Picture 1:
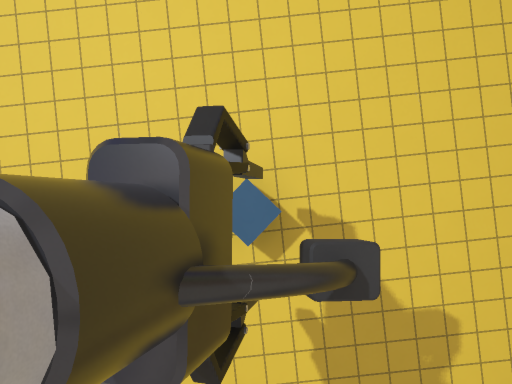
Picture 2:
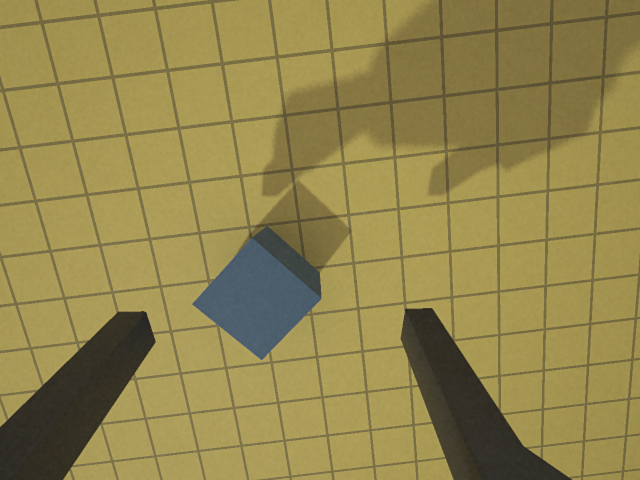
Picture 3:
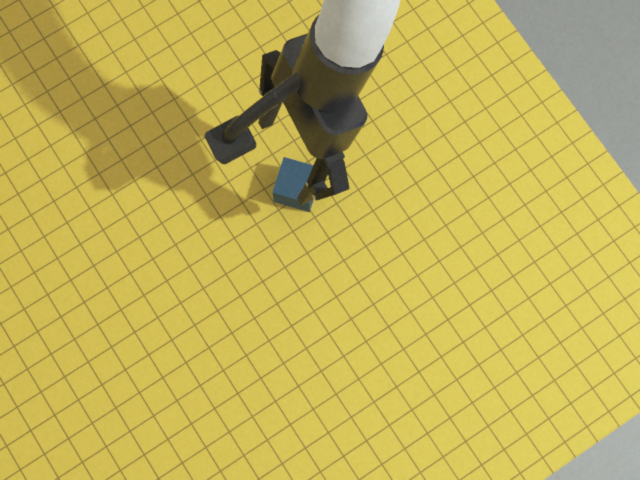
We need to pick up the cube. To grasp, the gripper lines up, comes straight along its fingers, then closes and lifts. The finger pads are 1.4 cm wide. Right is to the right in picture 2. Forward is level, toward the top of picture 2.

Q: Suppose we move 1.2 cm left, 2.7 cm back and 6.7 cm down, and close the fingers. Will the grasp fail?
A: Yes

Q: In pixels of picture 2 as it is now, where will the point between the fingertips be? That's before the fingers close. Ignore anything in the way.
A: (273, 314)

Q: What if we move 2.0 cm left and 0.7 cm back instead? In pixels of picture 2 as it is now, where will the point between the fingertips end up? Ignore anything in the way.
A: (220, 344)

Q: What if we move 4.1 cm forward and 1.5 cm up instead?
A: (267, 208)

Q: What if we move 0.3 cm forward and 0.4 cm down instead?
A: (279, 312)

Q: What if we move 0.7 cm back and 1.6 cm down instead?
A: (283, 324)
